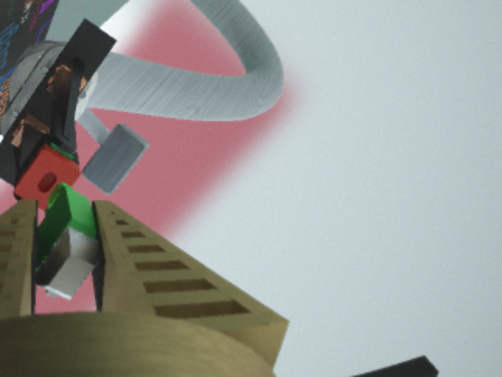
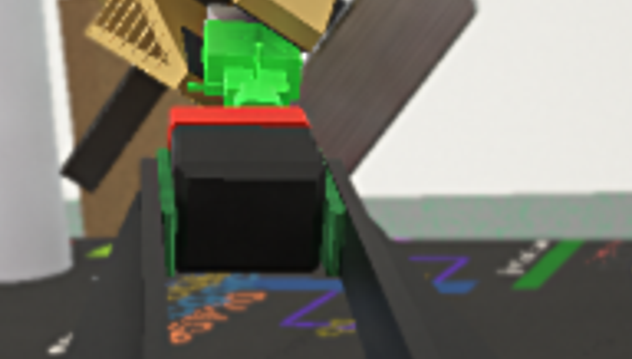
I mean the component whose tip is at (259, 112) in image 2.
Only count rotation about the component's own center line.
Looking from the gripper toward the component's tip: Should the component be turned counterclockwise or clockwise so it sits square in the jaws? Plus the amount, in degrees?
counterclockwise, 30 deg

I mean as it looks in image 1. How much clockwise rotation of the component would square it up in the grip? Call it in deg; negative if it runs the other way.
-30

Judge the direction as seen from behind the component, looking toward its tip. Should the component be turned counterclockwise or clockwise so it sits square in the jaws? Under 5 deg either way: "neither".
counterclockwise
